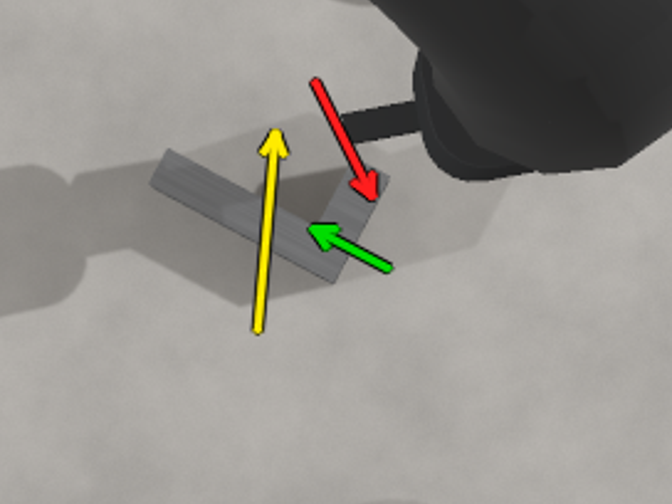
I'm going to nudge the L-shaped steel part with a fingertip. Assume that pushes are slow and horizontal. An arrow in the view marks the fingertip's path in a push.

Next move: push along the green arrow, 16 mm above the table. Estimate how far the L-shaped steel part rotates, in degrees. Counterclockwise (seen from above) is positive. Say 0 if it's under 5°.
0
